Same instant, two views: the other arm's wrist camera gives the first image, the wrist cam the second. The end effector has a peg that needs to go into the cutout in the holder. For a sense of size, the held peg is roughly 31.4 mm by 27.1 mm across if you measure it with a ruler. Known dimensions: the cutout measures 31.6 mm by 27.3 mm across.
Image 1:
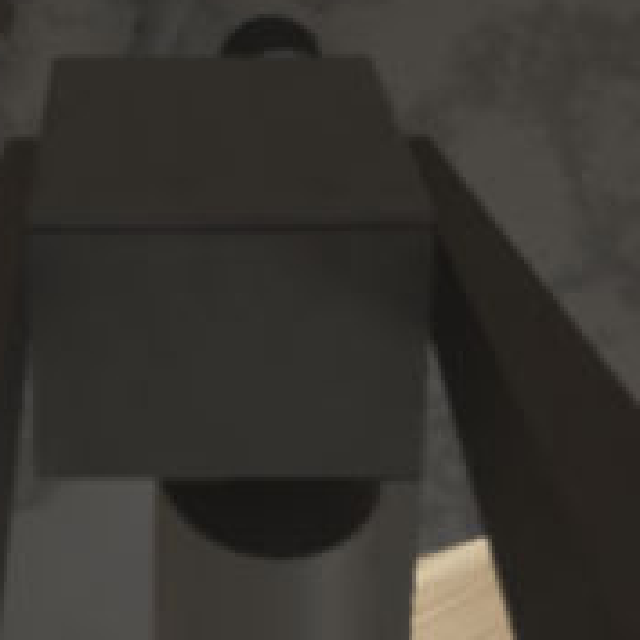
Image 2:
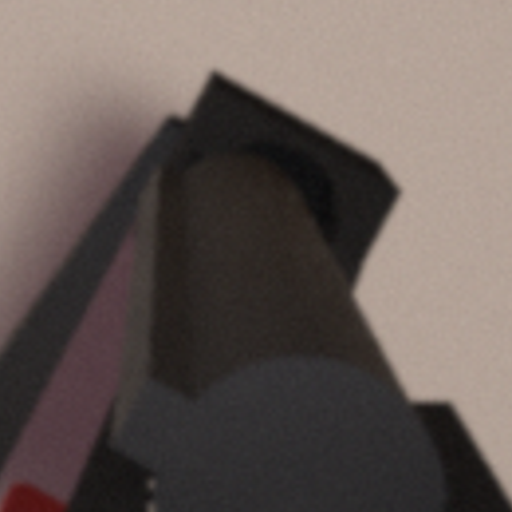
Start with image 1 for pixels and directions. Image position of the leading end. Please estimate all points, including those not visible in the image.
[267, 454]
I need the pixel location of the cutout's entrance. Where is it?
[218, 364]
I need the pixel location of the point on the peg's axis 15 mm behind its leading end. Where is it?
[263, 556]
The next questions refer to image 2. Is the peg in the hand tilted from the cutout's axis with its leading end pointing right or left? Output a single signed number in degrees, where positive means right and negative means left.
-1
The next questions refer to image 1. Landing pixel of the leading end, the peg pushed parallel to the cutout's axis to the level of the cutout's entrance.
[269, 384]
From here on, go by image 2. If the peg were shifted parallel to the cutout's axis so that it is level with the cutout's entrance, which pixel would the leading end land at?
[232, 214]
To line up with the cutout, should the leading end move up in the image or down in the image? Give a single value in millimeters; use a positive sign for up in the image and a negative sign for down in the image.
0.0
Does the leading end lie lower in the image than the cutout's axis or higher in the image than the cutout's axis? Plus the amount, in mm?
0.0 mm
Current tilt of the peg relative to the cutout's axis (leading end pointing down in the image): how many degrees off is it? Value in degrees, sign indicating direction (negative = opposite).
+1
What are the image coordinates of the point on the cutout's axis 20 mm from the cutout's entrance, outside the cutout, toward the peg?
[273, 240]
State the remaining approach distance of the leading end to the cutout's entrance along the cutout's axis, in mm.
9.8 mm
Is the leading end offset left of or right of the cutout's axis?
left
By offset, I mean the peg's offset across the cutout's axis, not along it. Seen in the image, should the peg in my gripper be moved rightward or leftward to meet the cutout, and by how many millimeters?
Rightward, 6.7 mm
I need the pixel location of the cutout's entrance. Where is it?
[267, 214]
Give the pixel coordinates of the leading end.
[234, 226]
